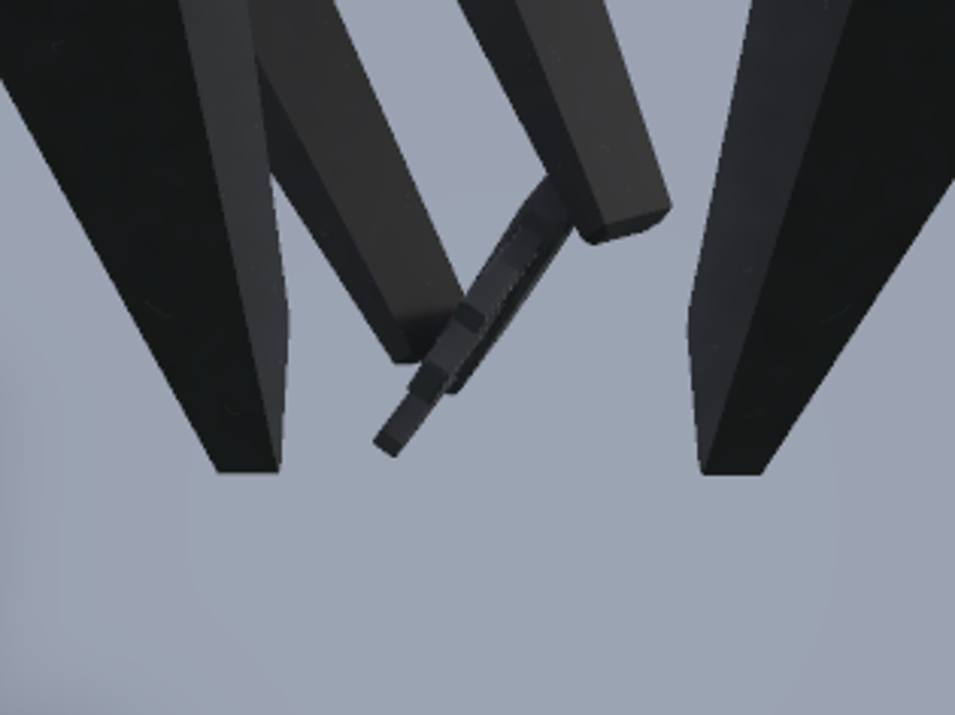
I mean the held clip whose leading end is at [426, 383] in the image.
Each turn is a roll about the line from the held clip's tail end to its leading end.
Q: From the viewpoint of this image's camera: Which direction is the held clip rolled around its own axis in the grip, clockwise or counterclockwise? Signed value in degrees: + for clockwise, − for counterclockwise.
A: -18
